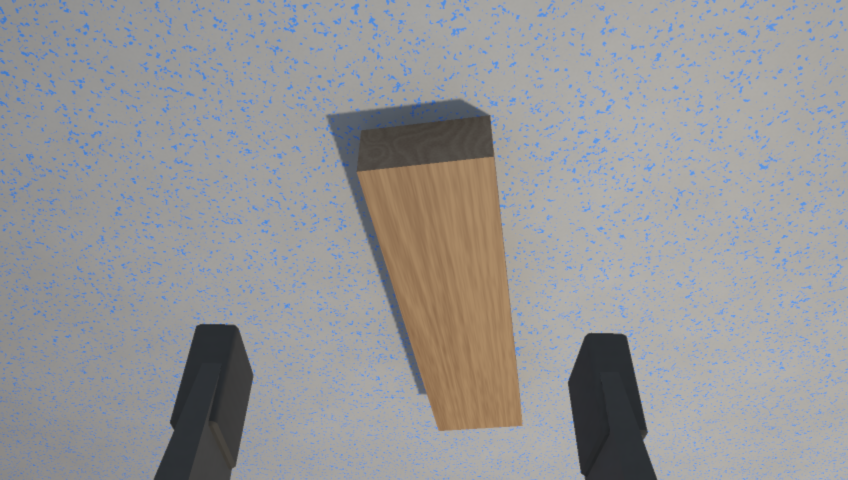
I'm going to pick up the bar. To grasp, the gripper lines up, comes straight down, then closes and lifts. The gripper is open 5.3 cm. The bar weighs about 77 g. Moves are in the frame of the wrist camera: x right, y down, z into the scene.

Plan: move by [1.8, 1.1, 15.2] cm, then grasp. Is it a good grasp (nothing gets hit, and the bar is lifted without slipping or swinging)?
Yes.
